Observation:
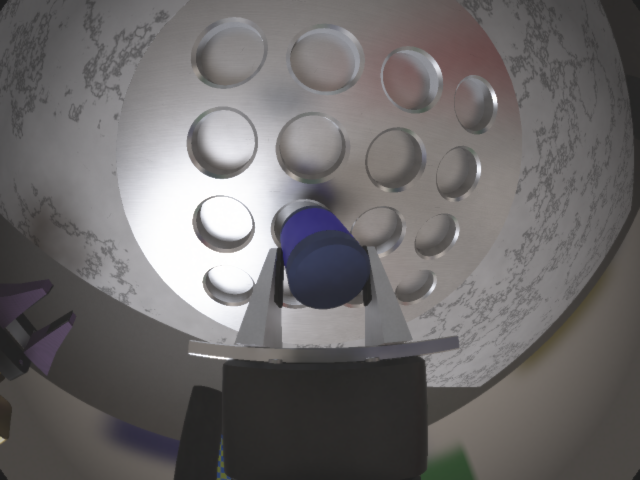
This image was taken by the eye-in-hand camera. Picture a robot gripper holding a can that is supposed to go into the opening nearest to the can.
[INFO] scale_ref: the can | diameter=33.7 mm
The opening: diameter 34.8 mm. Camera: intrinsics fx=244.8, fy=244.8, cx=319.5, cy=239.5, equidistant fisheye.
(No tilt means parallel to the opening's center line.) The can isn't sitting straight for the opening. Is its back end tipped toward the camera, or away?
Toward

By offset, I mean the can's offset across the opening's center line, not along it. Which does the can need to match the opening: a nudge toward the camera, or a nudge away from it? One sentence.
It needs a nudge away from the camera.

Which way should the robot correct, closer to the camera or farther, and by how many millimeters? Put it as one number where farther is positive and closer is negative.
+2.4 mm

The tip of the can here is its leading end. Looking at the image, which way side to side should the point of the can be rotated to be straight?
Right

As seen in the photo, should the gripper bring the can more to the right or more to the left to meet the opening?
It should bring it more to the left.

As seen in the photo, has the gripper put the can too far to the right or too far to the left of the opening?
It has put it too far to the right.

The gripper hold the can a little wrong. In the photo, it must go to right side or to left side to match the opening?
Left side
